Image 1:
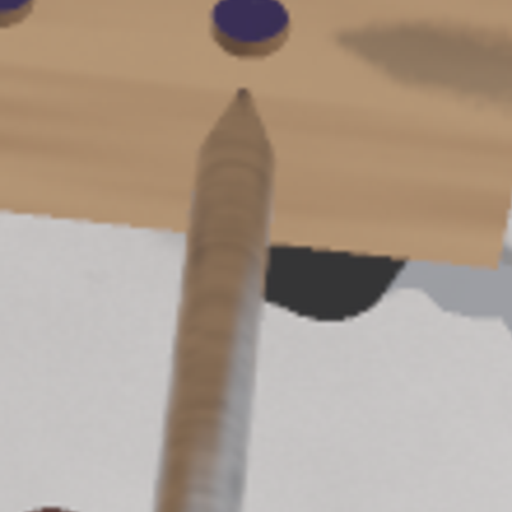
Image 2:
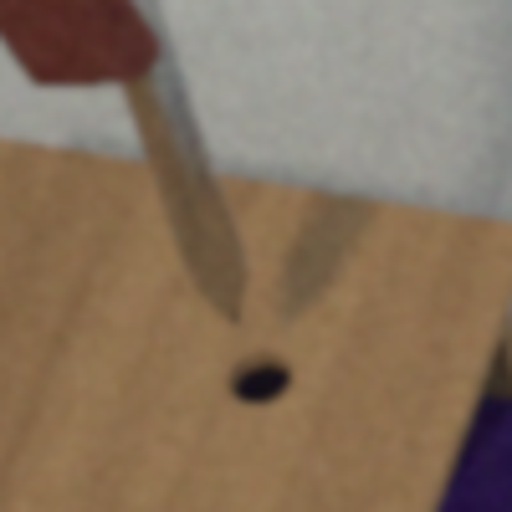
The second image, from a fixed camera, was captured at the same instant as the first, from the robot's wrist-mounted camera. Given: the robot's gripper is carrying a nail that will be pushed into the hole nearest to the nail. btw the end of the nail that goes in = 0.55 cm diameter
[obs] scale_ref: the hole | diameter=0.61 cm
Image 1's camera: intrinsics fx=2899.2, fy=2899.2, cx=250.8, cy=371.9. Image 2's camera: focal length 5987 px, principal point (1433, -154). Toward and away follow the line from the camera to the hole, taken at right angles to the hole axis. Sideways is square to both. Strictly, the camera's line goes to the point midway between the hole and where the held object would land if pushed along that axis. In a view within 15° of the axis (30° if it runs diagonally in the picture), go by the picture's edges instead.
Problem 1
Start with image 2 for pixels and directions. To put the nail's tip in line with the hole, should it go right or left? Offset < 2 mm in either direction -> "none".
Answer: none
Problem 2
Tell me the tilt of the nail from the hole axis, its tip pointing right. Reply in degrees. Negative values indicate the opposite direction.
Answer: +1
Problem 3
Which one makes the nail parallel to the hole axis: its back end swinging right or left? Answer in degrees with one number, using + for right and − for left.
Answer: +1
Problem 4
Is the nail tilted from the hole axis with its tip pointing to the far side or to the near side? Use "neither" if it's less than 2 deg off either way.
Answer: neither
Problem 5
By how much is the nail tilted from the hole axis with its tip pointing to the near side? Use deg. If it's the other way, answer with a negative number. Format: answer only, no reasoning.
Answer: -1
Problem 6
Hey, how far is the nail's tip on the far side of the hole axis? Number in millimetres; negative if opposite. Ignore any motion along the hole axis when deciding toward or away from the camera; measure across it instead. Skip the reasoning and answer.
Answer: 0
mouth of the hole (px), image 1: (249, 24)
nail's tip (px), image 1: (244, 92)
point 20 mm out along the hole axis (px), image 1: (236, 191)
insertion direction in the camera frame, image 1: [0.04, -0.66, 0.75]
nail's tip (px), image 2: (235, 321)
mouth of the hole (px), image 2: (260, 378)
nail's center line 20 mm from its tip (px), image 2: (193, 198)
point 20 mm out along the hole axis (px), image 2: (221, 255)
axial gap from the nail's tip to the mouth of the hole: 9 mm
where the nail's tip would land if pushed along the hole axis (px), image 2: (253, 377)
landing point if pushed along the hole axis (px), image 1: (249, 17)
